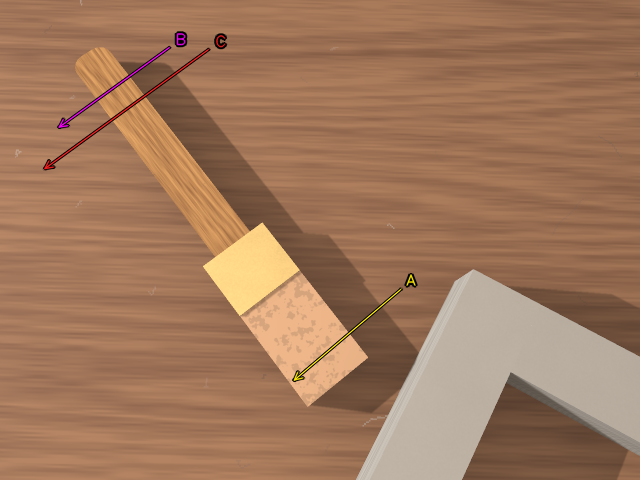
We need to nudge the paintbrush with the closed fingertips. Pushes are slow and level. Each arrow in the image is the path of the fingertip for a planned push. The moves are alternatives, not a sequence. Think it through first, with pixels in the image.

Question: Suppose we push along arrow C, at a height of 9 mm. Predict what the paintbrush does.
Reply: Center of mass: [221, 229]
Path: [208, 49] to [44, 168]
Looking along the push, its line passes 72 mm right of the center of mass.
Pushing on the right turns it counterclockwise.
Answer: It slides, and turns counterclockwise by about 30° (seen from above).

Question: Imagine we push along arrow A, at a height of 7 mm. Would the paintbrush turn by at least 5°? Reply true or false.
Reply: Center of mass: [221, 229]
Path: [401, 289] to [294, 380]
Looking along the push, its line passes 70 mm left of the center of mass.
Pushing on the left turns it clockwise.
Answer: true
